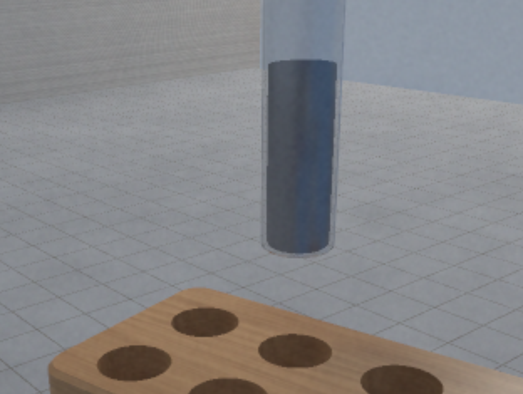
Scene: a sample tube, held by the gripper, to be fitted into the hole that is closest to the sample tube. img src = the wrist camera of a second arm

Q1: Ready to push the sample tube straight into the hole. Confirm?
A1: Yes. It's lined up and straight, so slide it straight in.
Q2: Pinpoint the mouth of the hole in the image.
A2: (294, 350)
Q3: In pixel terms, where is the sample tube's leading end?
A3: (297, 246)
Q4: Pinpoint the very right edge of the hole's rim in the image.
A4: (332, 351)
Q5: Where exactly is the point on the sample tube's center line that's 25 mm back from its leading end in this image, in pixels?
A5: (300, 150)
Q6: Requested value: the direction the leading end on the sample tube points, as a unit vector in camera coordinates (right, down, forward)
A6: [0.03, 0.92, 0.39]
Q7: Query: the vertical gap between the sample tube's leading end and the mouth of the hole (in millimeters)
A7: 29.9
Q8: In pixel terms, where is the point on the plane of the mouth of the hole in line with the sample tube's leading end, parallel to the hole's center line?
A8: (294, 350)
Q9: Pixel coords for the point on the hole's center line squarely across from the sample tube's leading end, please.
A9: (297, 246)
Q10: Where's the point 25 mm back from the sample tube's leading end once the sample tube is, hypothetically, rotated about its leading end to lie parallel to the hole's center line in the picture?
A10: (300, 150)
